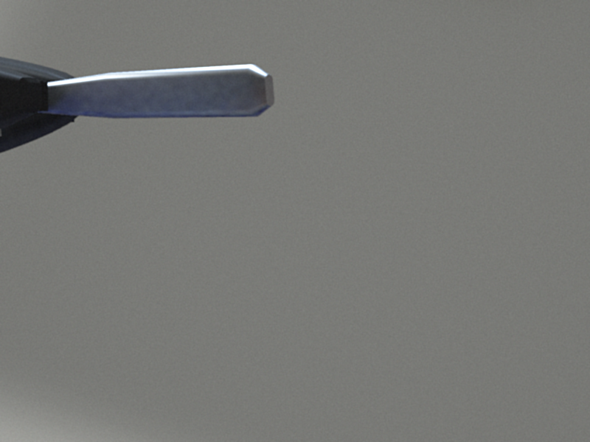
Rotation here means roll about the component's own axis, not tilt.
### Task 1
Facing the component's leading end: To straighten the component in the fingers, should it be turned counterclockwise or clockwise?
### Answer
Clockwise
